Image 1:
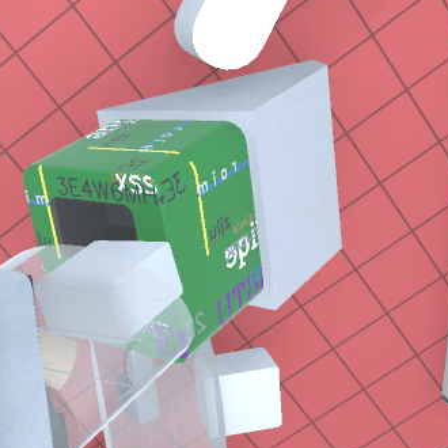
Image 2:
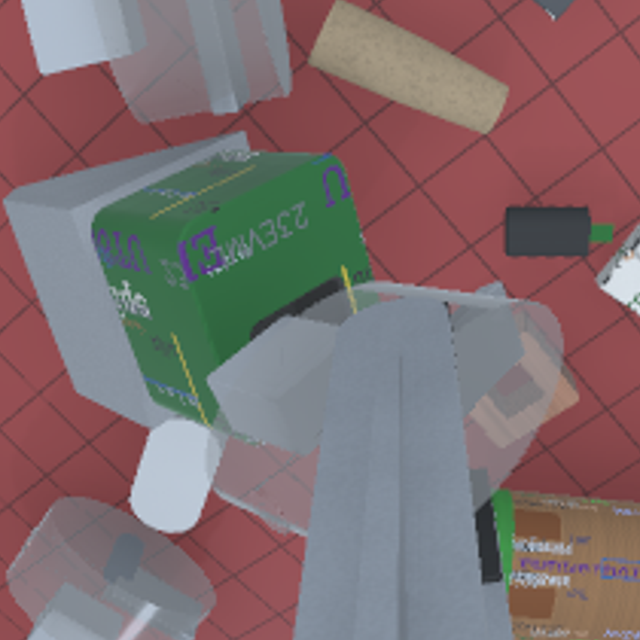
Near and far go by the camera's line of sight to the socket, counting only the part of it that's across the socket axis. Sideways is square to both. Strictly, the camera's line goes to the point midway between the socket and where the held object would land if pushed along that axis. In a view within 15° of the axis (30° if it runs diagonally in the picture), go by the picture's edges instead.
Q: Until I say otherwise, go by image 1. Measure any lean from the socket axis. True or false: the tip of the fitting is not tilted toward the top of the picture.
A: False

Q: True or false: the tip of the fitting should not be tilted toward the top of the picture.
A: True

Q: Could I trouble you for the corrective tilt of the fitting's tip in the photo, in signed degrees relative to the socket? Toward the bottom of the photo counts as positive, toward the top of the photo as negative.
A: +2°

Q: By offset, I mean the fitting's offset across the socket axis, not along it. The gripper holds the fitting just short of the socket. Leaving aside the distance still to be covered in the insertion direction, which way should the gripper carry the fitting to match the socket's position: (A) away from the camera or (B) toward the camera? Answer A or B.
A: A

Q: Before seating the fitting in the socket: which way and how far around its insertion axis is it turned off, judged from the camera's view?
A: counterclockwise 7°

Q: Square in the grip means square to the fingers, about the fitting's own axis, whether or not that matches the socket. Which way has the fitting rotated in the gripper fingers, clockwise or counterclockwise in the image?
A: Counterclockwise

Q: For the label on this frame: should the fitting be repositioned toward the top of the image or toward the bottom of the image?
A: Top
